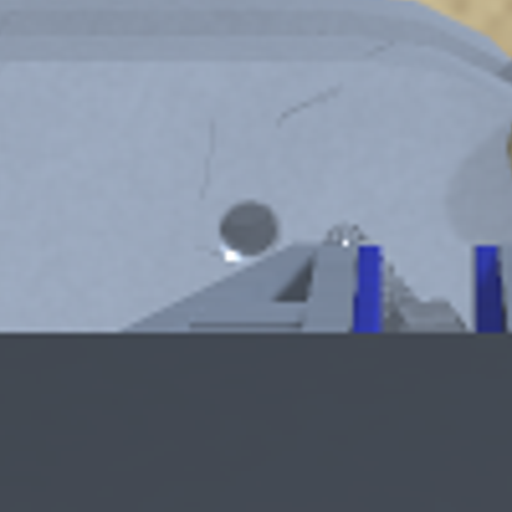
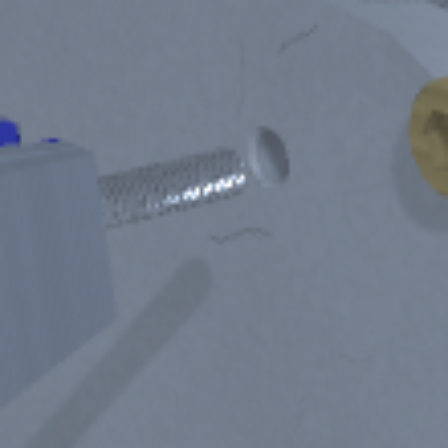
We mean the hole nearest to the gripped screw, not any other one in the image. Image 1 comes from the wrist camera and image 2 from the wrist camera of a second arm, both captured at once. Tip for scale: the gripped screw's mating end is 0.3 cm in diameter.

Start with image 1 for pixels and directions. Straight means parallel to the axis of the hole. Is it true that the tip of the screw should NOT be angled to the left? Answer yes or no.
yes

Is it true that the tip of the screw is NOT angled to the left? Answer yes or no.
no

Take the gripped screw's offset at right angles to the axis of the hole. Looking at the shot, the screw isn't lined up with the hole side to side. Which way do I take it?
Left
